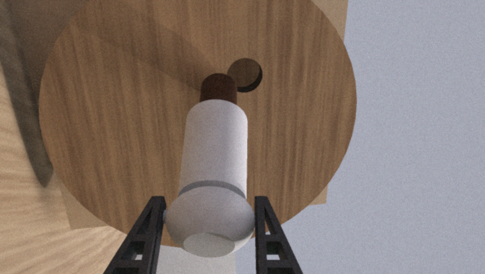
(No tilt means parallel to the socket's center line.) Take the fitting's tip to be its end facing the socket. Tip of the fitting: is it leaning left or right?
Right.
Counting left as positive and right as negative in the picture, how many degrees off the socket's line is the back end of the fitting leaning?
14°
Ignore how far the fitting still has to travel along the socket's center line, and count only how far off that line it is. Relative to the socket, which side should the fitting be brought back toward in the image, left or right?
Right
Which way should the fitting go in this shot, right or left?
It should go right.
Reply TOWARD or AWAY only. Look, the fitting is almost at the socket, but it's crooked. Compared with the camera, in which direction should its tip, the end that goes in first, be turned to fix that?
AWAY
